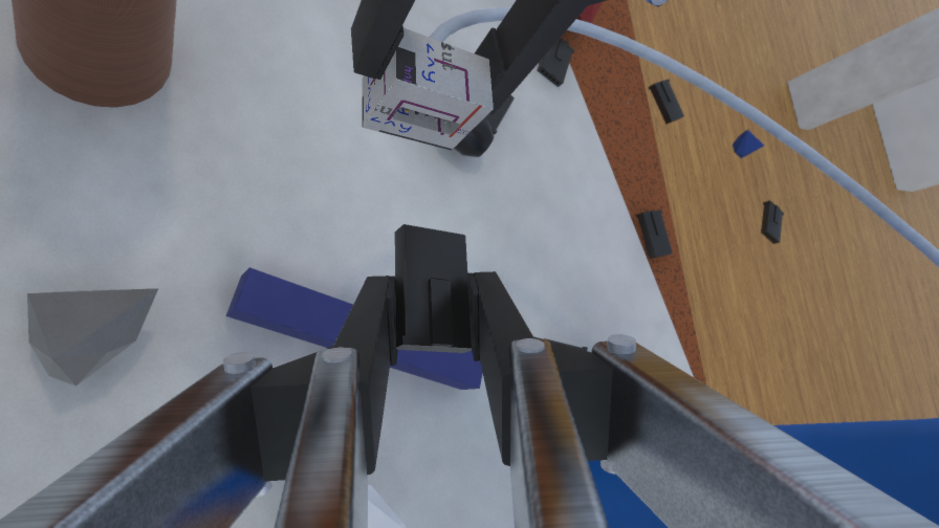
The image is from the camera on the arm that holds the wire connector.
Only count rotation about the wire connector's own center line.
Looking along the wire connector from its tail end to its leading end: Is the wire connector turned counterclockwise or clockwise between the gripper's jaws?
Clockwise
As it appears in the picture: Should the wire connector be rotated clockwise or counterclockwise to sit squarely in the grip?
Counterclockwise
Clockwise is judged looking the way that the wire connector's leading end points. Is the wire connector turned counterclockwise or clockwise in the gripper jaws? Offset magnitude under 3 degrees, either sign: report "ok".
Clockwise
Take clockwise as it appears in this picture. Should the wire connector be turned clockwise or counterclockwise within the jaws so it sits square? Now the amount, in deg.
28 degrees counterclockwise
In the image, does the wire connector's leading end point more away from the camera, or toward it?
Away
